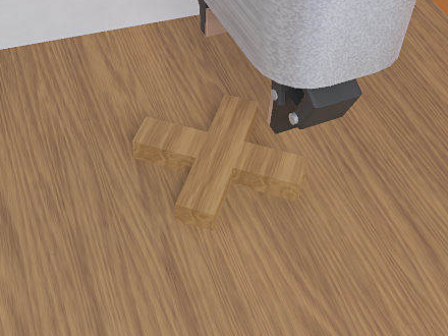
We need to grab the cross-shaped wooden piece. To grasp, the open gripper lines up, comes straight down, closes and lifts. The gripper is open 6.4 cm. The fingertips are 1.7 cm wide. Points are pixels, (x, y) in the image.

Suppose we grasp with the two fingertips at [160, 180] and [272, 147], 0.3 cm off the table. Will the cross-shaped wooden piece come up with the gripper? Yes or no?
Yes
